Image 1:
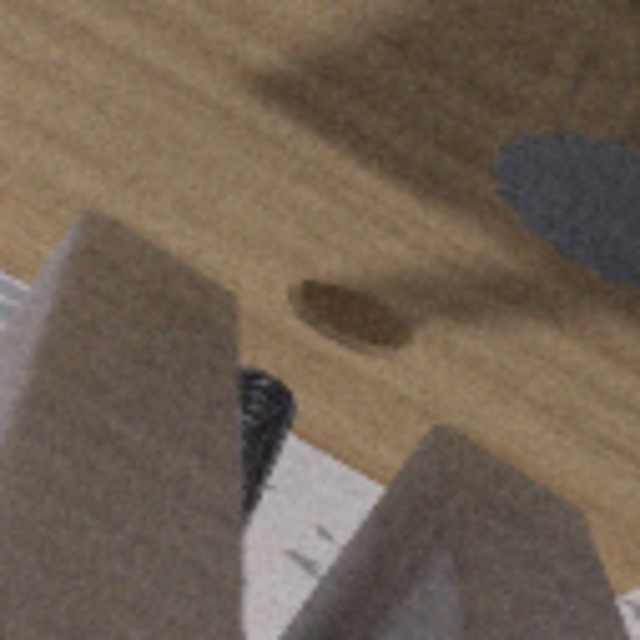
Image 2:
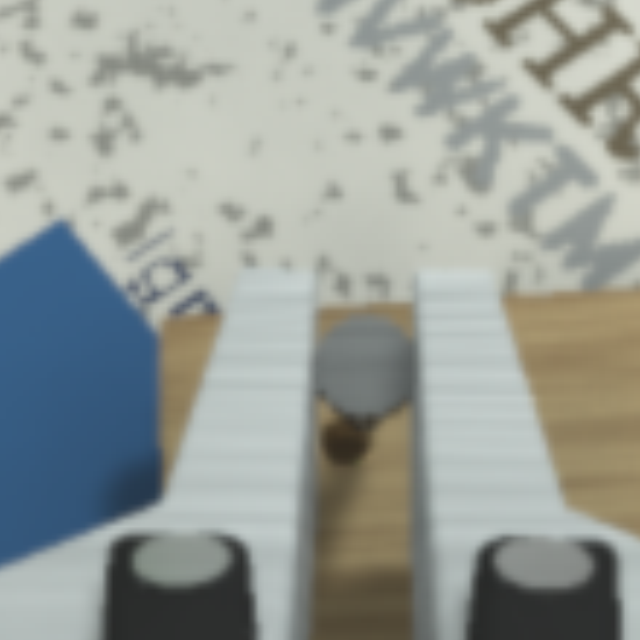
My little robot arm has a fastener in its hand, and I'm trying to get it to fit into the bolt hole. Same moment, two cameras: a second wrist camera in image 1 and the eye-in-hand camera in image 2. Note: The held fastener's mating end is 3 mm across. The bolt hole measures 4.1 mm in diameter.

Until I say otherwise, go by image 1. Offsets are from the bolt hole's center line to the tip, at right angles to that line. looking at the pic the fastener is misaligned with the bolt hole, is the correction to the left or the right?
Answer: to the right
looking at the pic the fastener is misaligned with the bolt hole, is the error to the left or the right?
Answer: to the left
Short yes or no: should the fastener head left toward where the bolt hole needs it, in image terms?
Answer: No
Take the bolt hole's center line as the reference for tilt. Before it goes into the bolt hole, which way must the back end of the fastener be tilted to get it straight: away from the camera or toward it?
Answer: The back end must be tilted 13° away from the camera.
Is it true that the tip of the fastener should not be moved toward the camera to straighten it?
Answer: No
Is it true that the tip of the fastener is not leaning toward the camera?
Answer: Yes
